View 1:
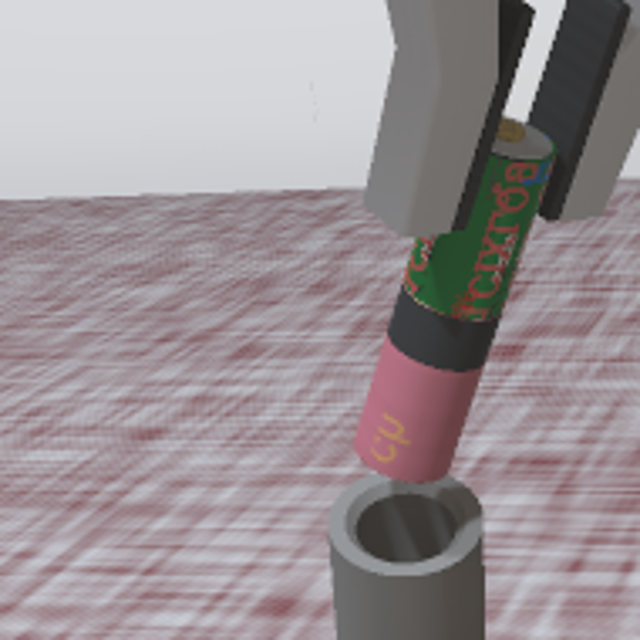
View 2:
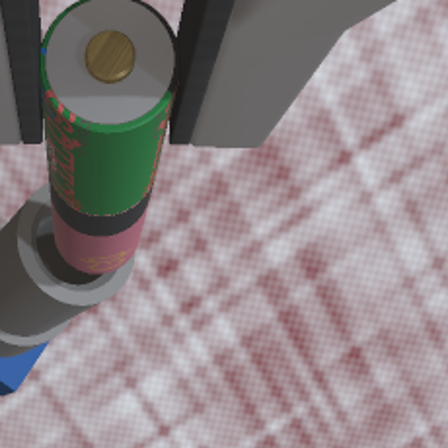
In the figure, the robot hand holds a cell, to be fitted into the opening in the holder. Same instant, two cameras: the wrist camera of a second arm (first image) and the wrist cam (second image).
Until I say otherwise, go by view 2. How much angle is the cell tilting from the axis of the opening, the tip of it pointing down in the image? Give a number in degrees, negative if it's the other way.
2

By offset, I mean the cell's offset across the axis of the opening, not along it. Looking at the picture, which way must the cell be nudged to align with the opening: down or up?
Up

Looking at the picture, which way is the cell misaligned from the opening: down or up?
Down

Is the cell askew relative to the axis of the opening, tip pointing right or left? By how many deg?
right, 21°

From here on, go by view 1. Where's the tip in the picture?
(400, 456)

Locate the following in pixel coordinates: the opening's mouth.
(405, 520)

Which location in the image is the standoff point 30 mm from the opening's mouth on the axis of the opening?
(398, 360)

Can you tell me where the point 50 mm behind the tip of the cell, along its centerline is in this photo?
(504, 134)

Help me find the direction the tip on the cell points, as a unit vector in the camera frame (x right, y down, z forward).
[-0.23, 0.79, 0.57]

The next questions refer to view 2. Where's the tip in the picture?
(97, 231)

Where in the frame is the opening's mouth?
(78, 241)

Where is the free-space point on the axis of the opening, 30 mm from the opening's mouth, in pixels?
(152, 183)

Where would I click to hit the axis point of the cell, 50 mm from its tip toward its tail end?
(109, 60)

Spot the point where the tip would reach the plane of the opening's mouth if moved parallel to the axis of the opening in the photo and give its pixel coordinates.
(74, 249)

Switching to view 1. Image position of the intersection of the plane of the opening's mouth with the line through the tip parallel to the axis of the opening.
(403, 512)
